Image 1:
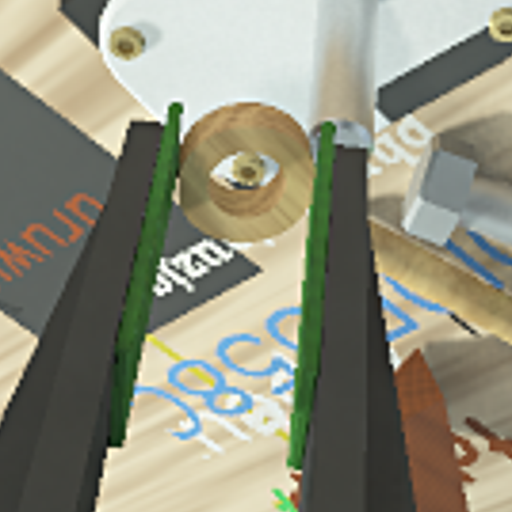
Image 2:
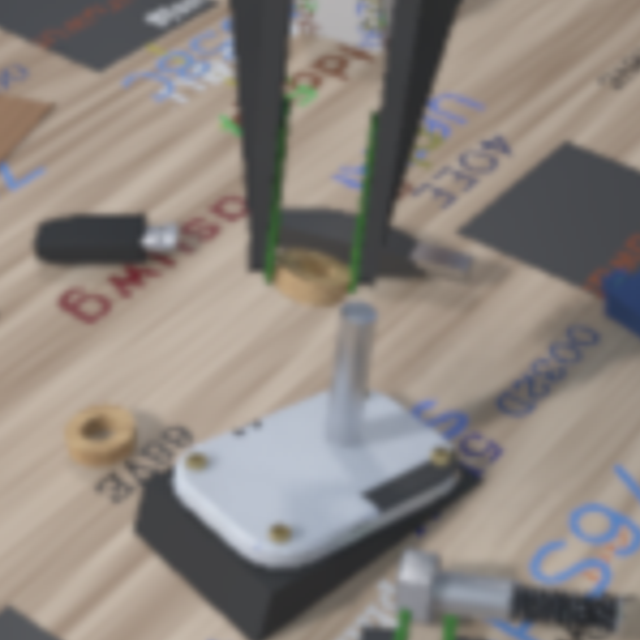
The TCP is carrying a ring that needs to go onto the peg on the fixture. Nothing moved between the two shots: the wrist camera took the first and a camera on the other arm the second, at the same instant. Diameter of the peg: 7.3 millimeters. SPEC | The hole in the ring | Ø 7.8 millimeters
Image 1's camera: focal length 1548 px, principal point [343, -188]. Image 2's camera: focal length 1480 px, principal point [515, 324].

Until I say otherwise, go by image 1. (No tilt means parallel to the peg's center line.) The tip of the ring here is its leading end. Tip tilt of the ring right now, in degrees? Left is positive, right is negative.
+8°
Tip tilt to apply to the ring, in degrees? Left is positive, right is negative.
-8°
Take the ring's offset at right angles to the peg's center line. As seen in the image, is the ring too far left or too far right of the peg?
Too far left
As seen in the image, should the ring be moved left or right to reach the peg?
Right
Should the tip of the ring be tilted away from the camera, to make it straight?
No
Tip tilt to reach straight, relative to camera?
7° toward the camera.
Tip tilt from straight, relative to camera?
7° away from the camera.
